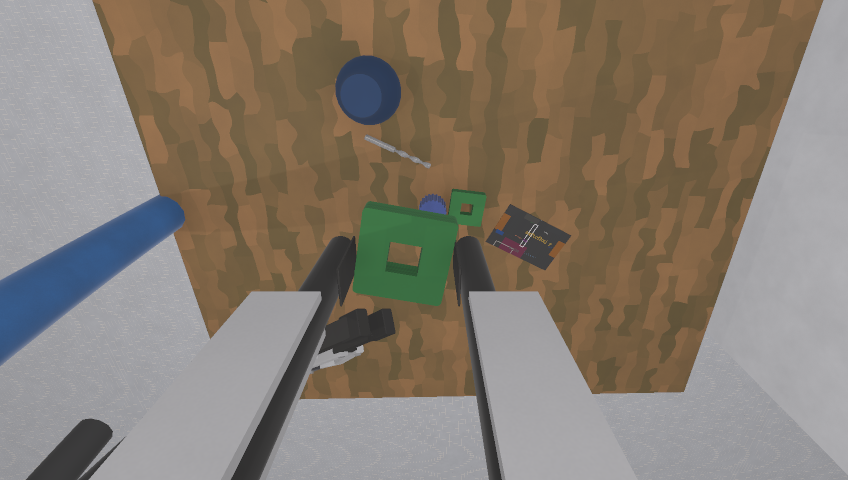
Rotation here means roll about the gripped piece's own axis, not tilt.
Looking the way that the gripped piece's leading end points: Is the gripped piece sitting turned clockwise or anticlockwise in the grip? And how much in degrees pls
clockwise, 11°
